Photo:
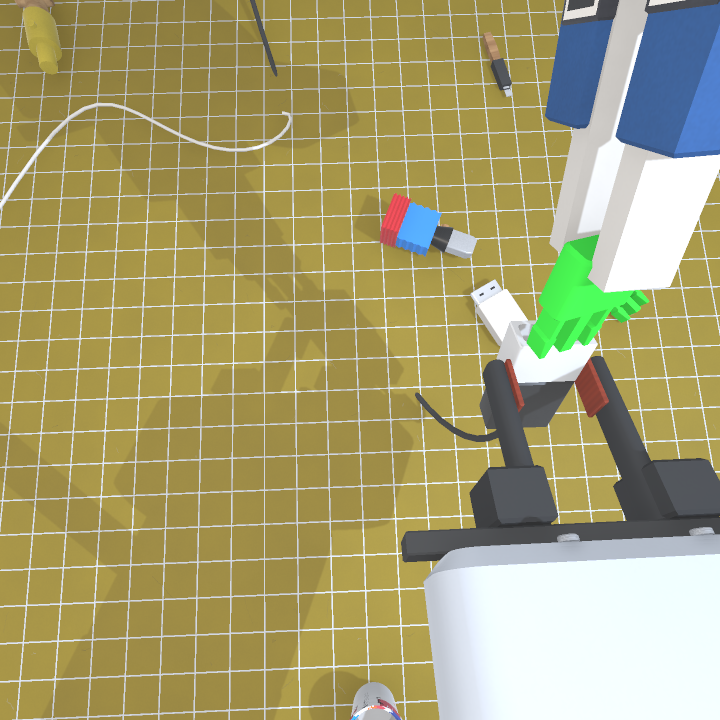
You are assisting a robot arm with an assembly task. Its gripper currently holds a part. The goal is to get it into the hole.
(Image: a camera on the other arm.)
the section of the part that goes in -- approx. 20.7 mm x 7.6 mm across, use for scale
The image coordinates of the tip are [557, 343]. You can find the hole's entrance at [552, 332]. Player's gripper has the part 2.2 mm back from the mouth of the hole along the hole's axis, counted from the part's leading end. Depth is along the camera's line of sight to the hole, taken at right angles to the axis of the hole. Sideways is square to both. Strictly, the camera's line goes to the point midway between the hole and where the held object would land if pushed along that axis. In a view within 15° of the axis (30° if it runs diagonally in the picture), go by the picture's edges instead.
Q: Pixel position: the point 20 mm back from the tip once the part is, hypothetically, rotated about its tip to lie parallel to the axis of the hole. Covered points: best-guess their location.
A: [582, 294]
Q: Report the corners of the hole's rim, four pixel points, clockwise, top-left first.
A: [517, 324], [579, 322], [590, 340], [525, 342]
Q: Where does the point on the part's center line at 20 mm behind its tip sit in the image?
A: [583, 297]
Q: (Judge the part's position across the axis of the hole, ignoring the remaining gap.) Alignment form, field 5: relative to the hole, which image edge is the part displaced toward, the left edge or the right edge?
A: Right edge
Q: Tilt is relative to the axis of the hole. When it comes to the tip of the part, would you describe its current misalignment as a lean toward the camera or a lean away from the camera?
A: Away
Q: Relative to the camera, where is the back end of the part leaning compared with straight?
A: Toward the camera
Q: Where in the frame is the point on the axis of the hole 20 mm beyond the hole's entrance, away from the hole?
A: [575, 284]
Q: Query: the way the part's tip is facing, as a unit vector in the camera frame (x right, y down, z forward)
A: [0.00, 0.62, 0.78]
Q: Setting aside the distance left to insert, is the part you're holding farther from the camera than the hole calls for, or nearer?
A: Nearer
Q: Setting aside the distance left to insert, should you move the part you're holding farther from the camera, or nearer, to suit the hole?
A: Farther
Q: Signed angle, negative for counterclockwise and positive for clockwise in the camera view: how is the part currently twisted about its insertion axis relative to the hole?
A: -16.6°
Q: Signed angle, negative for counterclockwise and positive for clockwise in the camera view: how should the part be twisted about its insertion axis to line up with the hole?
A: 16.6°
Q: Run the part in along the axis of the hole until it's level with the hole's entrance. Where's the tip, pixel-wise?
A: [554, 348]
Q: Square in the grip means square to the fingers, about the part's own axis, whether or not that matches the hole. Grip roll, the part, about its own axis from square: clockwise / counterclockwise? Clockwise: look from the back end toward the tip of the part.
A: Counterclockwise
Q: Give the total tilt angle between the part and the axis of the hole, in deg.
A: 3.5 deg
